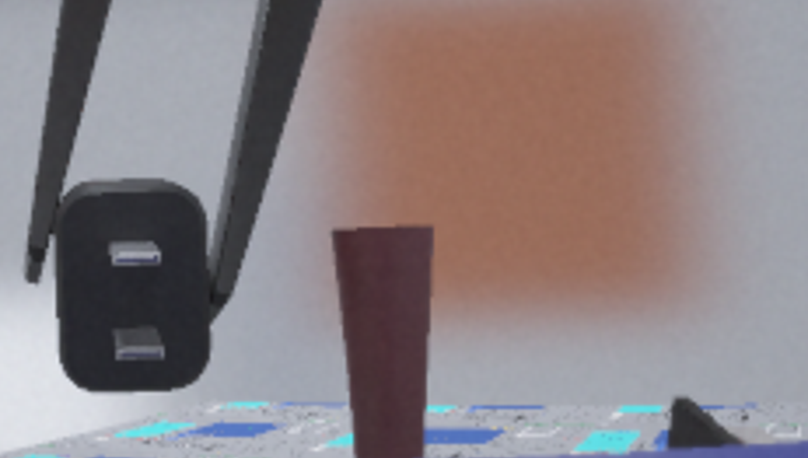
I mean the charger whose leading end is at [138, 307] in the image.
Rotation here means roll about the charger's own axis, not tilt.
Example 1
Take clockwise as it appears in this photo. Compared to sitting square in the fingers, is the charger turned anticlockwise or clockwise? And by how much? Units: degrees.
16° anticlockwise

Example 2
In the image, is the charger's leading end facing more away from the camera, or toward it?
Toward
